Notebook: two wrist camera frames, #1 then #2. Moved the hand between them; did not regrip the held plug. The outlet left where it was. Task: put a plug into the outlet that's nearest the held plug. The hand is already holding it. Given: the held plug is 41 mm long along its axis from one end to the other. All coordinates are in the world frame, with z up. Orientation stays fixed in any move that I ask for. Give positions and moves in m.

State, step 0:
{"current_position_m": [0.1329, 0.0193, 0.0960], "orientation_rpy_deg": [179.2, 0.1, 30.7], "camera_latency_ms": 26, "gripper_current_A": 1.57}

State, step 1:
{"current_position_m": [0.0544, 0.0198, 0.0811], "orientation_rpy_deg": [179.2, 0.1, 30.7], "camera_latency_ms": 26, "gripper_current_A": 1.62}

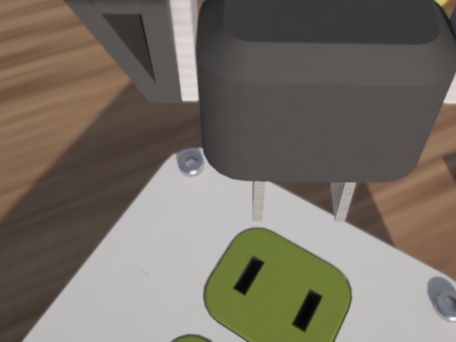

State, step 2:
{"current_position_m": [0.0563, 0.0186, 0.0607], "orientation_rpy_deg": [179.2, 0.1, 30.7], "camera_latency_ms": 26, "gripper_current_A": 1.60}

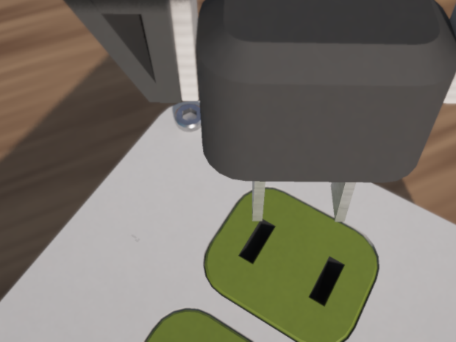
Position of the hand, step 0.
[0.1329, 0.0193, 0.0960]
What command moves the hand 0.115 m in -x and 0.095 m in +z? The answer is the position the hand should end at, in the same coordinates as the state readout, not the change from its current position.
[-0.0587, 0.0186, 0.1557]
